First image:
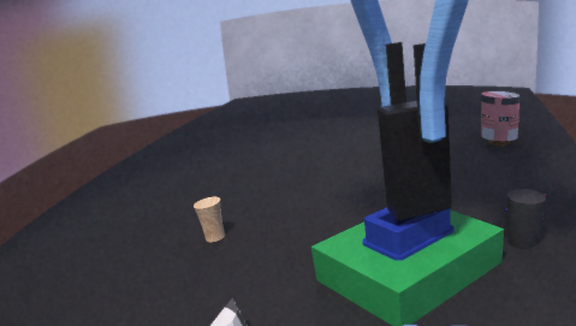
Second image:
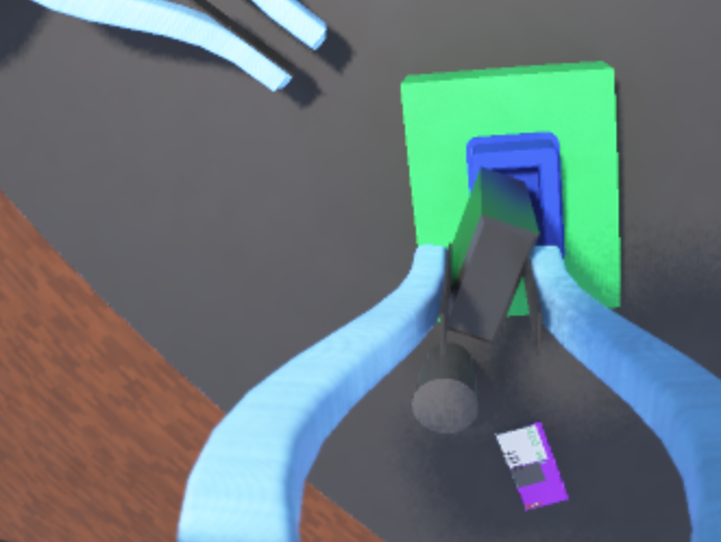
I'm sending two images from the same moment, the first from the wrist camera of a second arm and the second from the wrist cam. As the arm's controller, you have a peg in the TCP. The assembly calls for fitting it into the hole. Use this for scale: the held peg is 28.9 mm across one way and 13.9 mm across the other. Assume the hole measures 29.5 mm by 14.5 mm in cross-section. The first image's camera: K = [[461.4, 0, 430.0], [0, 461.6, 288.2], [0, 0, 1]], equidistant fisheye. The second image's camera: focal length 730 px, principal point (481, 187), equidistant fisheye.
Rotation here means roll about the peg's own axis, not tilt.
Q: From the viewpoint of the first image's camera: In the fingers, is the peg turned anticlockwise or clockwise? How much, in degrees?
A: Clockwise, 19.7 degrees

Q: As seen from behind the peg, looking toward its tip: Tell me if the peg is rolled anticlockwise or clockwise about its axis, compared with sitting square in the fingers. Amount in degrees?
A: Clockwise, 19.7 degrees
